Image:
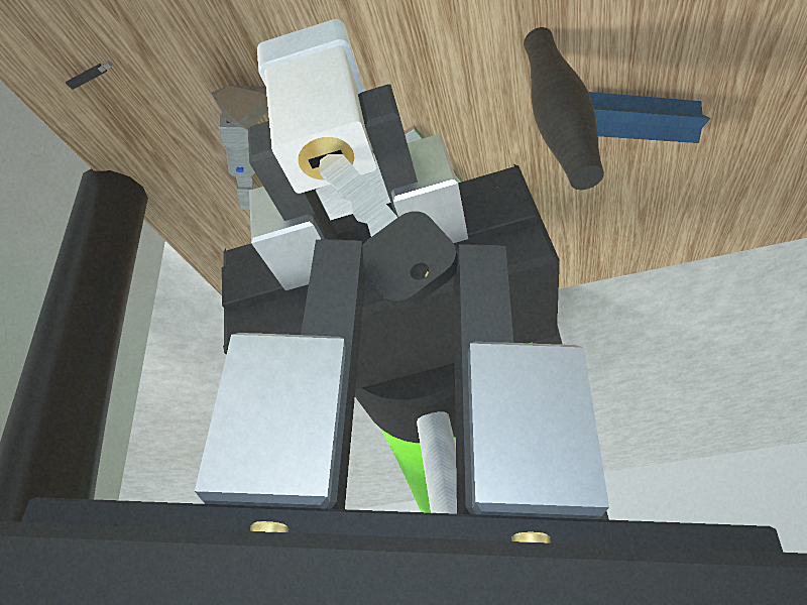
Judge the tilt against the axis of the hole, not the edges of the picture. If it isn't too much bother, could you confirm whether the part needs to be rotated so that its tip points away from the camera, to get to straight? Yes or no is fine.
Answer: No
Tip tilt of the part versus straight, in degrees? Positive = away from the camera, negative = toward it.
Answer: +5°
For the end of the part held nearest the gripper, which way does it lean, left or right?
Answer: right
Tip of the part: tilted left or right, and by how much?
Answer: Left by 21°
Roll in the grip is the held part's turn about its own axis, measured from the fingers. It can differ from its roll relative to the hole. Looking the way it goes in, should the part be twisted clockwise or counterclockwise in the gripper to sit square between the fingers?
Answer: It should be twisted clockwise in the gripper.
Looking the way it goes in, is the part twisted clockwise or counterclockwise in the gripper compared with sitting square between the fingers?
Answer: It's twisted counterclockwise in the gripper.
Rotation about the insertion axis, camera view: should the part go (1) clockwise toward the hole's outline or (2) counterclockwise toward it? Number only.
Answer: 1
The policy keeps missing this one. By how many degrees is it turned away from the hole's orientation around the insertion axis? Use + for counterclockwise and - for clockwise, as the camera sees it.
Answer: 6°
